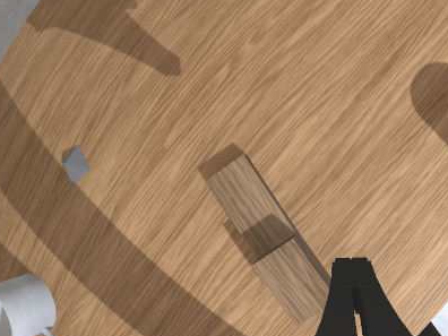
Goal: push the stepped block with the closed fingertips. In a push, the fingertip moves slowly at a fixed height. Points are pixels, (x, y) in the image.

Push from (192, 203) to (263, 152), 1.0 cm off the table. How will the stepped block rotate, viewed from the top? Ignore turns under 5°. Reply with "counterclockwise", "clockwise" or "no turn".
clockwise
